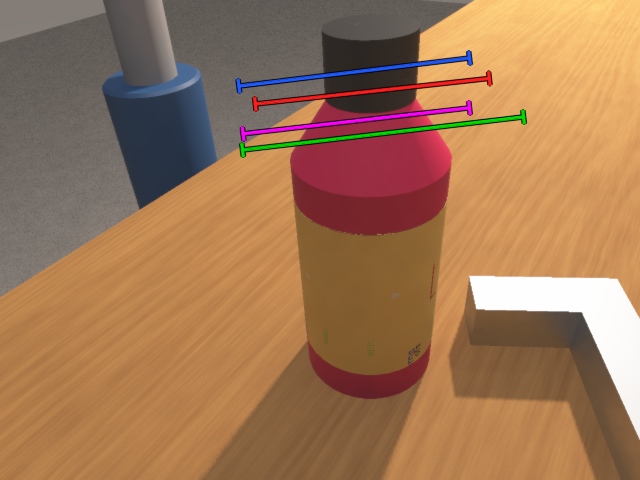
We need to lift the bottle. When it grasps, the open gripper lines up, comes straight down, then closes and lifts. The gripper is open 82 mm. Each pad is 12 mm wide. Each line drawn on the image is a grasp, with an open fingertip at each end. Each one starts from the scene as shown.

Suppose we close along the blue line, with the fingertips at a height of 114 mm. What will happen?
The fingers miss it, and close on air.

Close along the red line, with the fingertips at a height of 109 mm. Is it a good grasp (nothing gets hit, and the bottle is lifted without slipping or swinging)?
No.
